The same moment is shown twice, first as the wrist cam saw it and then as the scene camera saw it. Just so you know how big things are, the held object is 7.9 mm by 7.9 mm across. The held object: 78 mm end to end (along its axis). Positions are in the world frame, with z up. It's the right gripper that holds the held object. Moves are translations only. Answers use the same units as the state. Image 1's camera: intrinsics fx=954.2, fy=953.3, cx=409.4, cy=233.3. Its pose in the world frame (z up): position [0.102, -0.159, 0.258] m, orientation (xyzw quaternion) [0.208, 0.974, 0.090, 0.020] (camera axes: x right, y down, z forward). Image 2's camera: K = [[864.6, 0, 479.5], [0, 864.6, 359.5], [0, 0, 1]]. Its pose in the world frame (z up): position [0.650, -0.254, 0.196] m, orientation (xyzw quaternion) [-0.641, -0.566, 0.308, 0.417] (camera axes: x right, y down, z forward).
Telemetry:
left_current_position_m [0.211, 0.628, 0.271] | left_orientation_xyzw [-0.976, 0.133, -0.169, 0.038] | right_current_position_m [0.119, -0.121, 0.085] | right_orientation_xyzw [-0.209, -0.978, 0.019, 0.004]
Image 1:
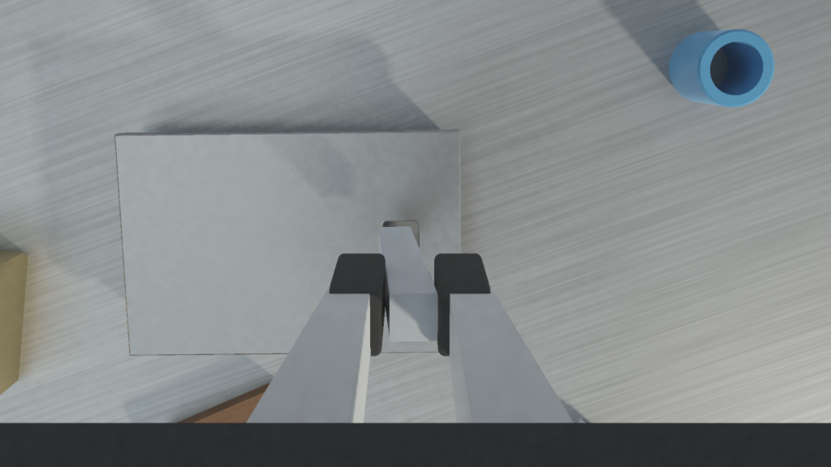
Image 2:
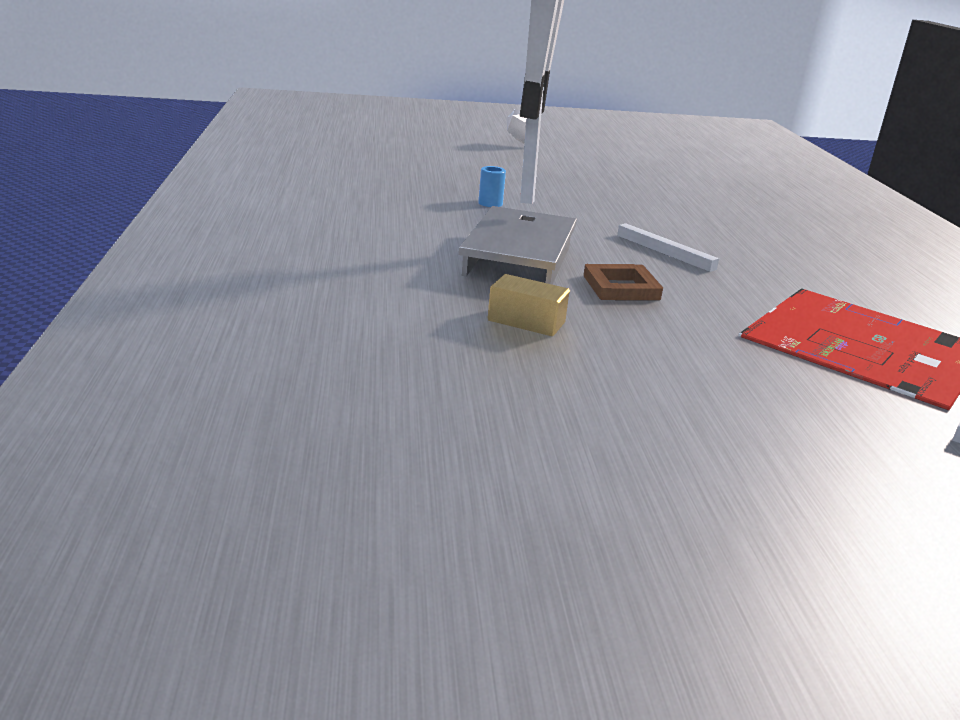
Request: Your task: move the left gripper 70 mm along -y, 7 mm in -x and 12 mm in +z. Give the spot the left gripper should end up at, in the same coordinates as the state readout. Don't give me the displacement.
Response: [0.204, 0.558, 0.283]
